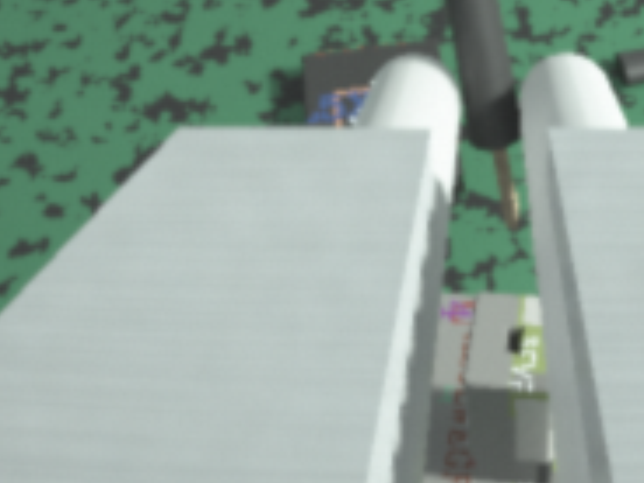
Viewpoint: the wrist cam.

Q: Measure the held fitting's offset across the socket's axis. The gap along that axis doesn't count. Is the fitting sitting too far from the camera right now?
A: Yes
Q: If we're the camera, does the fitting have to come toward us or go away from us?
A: toward us
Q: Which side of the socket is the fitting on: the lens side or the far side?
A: the far side
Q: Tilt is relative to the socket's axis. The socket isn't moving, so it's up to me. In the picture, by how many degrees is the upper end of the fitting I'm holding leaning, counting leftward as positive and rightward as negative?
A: 8°
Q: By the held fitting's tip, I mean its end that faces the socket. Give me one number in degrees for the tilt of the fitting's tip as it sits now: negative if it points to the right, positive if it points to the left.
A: -8°
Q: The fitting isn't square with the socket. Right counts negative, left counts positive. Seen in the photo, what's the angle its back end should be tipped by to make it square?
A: -8°
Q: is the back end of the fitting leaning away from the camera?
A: yes
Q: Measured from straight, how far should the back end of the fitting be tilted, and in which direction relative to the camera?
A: 23°, toward the camera
